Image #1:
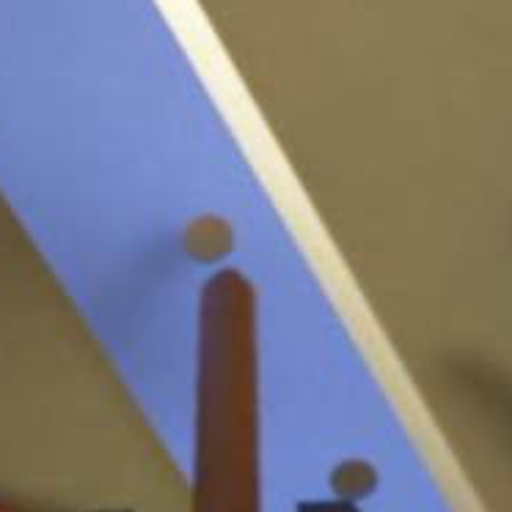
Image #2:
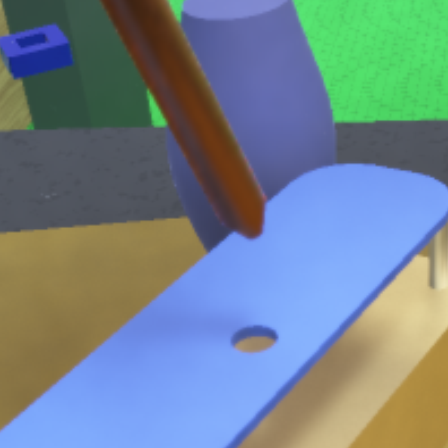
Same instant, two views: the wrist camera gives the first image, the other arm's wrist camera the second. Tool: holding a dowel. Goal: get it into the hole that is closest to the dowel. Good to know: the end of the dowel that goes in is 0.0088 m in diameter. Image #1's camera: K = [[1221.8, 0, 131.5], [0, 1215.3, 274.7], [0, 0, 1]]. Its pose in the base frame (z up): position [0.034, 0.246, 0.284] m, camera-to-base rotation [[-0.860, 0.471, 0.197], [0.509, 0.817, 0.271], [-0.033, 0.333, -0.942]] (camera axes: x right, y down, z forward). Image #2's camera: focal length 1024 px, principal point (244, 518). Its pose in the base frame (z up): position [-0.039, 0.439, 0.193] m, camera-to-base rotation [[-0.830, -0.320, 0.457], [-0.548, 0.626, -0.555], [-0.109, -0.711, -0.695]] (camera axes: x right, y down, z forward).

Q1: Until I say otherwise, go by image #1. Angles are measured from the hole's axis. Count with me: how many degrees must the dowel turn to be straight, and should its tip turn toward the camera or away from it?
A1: 19 degrees, away from the camera.
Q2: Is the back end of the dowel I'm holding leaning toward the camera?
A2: No.
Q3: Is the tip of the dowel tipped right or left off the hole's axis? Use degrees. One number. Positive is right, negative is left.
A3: 4
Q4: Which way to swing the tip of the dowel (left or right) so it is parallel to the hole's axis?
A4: Left
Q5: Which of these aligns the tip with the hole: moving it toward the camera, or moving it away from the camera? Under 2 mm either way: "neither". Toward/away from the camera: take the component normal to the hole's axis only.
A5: neither
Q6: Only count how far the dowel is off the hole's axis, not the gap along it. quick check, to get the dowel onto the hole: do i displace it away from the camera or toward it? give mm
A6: away from the camera, 1.2 mm
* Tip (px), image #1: (228, 274)
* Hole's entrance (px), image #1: (208, 239)
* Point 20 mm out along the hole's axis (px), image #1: (211, 276)
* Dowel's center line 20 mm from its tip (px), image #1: (227, 359)
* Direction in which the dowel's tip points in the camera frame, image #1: [0.07, -0.62, 0.78]
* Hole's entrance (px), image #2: (254, 339)
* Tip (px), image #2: (254, 233)
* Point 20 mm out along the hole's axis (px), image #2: (243, 246)
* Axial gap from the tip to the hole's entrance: 23.2 mm
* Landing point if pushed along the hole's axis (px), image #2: (267, 342)
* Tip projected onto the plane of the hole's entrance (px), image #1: (222, 230)
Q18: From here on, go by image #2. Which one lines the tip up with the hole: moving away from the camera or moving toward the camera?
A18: Away
